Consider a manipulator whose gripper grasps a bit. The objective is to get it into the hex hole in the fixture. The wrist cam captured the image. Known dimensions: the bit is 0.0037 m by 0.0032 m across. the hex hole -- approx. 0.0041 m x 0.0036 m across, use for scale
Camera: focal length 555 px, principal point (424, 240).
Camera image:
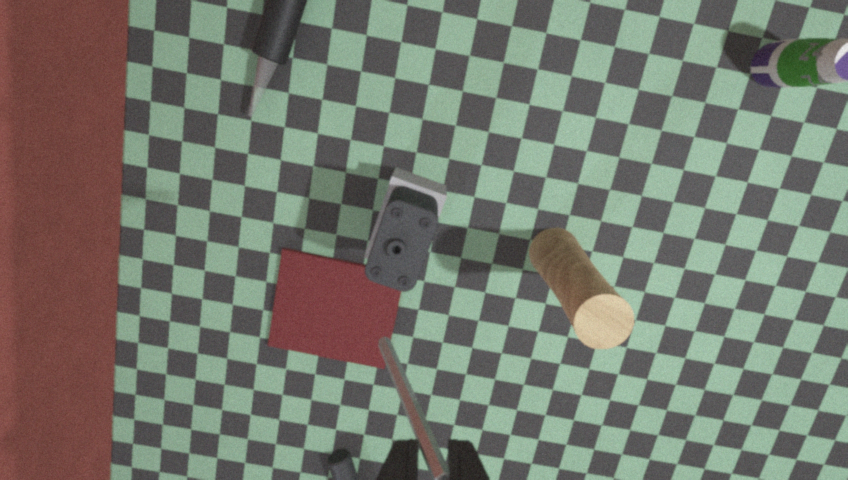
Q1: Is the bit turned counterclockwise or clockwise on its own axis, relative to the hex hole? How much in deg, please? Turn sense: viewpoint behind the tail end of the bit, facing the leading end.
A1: Can't tell exactly from this view: probably between 14° counterclockwise and 42° counterclockwise. I'd look again from closer, or from another side.
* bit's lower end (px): (383, 341)
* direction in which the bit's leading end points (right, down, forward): [-0.26, -0.29, 0.92]
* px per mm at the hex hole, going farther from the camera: 2.2
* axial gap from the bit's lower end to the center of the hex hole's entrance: 87 mm
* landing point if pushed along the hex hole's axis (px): (401, 250)
